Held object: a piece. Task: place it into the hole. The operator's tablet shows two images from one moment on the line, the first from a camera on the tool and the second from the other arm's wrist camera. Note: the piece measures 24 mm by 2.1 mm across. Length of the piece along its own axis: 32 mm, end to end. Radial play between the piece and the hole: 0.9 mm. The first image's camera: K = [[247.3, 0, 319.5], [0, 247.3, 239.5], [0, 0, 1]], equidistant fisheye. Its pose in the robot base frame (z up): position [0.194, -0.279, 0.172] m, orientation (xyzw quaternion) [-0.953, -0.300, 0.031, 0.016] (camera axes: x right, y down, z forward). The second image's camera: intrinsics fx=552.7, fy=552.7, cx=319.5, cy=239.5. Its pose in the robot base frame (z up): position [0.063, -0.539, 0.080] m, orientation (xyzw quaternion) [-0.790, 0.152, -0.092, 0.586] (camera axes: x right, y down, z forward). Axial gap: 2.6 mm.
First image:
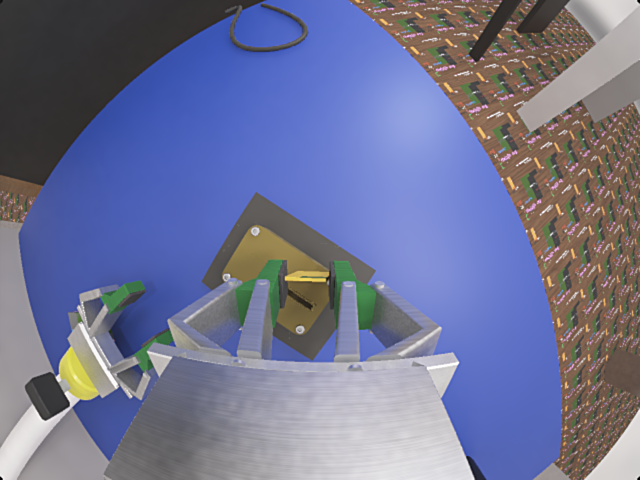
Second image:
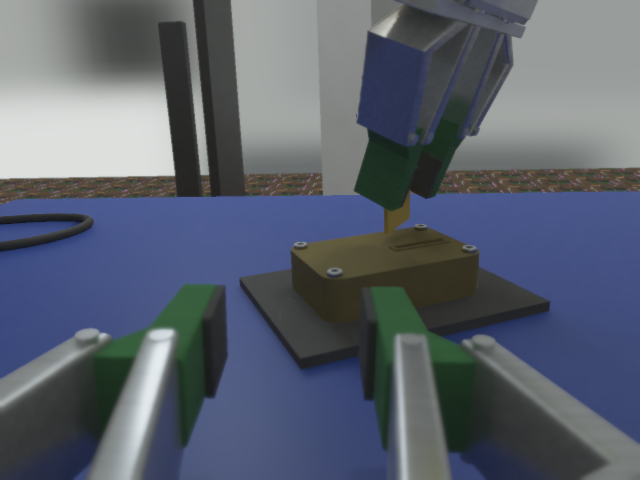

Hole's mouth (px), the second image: (419, 242)
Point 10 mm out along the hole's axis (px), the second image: (419, 222)
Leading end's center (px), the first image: (314, 273)

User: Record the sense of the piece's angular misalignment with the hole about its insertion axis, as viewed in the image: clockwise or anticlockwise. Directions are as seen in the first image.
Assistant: anticlockwise

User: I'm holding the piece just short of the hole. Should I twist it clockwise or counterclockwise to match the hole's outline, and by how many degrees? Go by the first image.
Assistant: Clockwise, 33 degrees.

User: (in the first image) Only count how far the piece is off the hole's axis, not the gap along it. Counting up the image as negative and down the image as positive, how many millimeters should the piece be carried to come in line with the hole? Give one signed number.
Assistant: +18.1 mm
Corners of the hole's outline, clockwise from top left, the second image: (393, 245), (440, 238), (444, 240), (397, 248)
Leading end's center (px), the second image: (397, 226)

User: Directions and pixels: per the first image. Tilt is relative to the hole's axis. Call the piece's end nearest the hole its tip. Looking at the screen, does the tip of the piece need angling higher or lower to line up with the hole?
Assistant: Lower

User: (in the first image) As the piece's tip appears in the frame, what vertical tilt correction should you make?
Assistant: Tip tilted down
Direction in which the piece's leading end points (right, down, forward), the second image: [0.07, 0.92, 0.39]

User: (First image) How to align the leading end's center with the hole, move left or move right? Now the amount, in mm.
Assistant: Left, 13.1 mm

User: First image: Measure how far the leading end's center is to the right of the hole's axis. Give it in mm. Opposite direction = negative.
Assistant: 13.1
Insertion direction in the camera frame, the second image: [0.03, 0.95, 0.30]
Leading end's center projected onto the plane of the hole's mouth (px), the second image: (397, 231)
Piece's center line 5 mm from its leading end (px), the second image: (397, 216)
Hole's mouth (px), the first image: (296, 297)

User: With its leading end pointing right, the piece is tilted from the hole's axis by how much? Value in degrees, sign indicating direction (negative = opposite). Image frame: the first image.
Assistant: 6
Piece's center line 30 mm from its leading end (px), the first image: (305, 279)
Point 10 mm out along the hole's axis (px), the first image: (294, 300)
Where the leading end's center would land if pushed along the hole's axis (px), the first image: (314, 272)

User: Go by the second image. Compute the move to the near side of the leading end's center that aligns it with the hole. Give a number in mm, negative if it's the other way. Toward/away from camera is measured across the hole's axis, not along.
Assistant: 19.7
